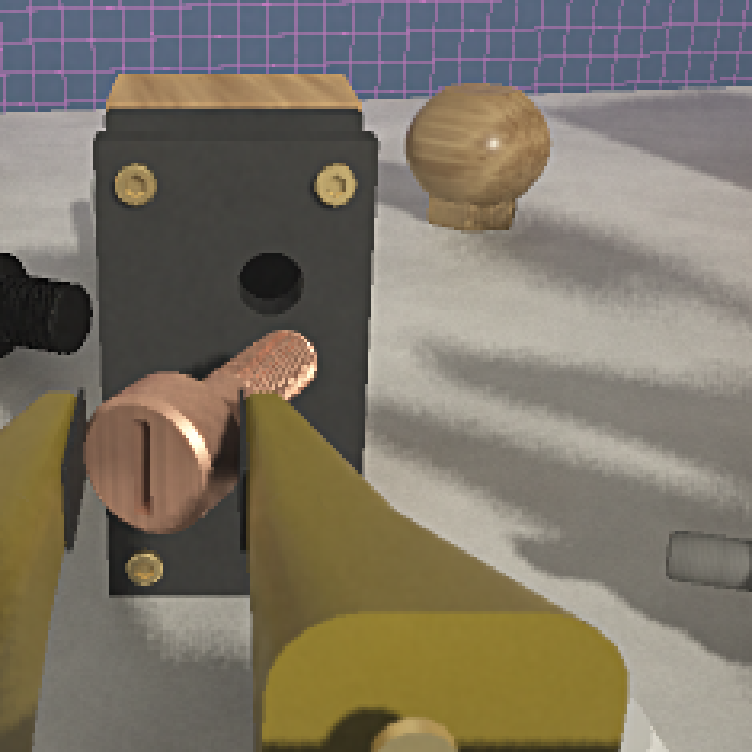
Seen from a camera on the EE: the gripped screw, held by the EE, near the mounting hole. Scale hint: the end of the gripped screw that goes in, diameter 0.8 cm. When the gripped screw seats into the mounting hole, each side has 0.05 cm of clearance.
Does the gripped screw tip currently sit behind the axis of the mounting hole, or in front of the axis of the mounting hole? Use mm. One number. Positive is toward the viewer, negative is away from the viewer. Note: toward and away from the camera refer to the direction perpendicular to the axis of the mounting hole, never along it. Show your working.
Tip at (288, 359), mounting hole at (270, 284)
Gap along the axis ≈ 20.0 mm
Pushed straight in, it lands at (281, 309)
Its miss has a component of 26.3 px away from the viewer
Scale that way ≈ 7.06 px/mm
Offset = 26.3 / 7.06 = 3.7 mm
So: -3.7
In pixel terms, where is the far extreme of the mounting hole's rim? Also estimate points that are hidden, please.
(275, 315)
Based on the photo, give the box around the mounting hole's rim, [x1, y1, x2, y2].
[238, 252, 303, 315]
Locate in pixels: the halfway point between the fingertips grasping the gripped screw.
(162, 428)
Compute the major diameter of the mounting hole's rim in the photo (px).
66 px
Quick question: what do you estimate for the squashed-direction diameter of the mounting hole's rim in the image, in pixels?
63 px
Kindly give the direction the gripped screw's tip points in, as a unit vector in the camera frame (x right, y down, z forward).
[0.46, -0.35, 0.82]
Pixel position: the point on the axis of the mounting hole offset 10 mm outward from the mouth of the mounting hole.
(273, 306)
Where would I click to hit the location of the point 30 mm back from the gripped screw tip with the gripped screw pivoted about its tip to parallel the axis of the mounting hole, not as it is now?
(304, 460)
